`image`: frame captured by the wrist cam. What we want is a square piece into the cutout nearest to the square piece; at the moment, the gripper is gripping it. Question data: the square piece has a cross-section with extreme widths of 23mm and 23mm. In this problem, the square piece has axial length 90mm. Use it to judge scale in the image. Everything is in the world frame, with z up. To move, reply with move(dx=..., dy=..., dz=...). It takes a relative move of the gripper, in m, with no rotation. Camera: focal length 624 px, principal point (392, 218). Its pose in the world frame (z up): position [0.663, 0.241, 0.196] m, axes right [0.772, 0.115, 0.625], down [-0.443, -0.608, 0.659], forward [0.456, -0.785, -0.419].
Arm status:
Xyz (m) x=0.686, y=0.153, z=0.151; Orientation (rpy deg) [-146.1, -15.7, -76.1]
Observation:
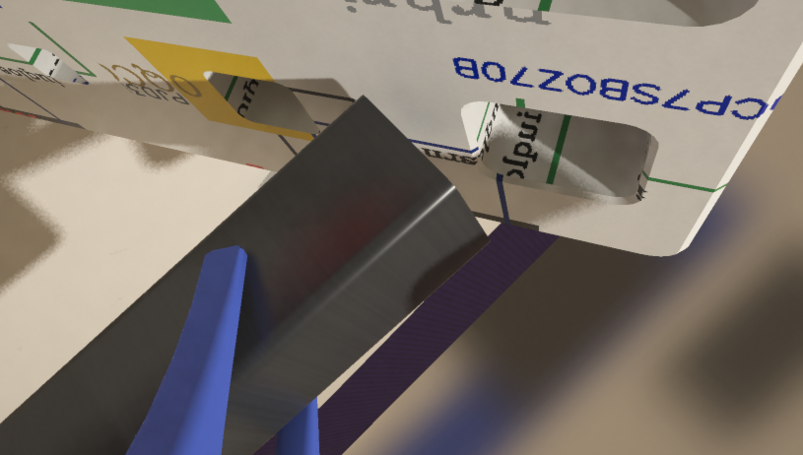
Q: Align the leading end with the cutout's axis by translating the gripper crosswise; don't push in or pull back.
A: move(dx=0.011, dy=-0.001, dz=0.015)
